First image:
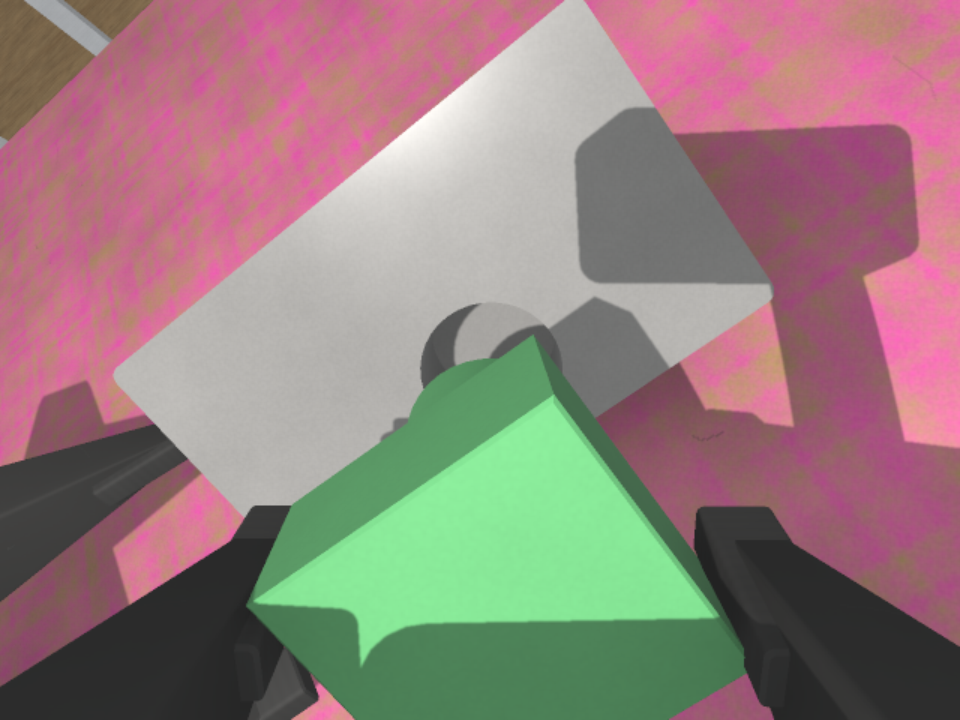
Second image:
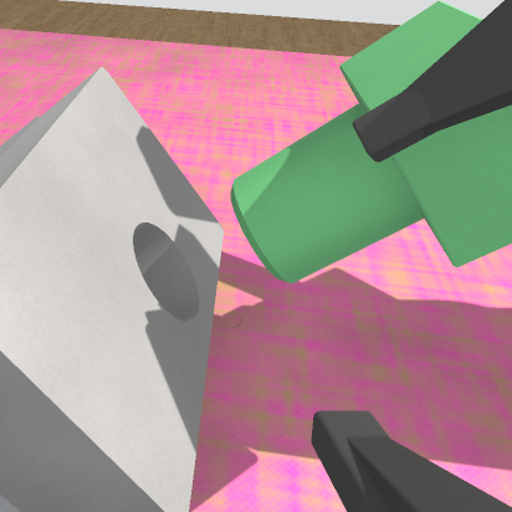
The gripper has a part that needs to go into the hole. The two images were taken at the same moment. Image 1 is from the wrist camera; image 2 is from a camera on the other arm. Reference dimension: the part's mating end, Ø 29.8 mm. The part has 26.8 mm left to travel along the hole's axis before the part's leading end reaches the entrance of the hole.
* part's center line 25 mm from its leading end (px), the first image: (495, 497)
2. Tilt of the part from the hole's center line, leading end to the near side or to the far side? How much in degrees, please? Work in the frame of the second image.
3° to the near side
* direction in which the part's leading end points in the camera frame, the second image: [-0.78, 0.44, 0.45]
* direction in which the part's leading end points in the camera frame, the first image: [-0.02, -0.29, 0.96]
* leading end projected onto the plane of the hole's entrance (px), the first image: (492, 383)
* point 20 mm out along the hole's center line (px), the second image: (230, 237)
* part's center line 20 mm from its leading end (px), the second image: (332, 193)
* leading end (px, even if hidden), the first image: (489, 434)
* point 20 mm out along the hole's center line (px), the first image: (489, 406)
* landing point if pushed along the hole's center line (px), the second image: (171, 279)
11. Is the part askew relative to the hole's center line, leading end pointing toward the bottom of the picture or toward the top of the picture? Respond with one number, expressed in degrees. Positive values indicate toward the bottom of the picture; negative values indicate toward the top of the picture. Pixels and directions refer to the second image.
1
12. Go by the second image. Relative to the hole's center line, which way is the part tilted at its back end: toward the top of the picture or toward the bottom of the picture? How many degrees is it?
1° up
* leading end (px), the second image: (257, 234)
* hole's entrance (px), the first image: (491, 371)
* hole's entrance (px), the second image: (167, 271)
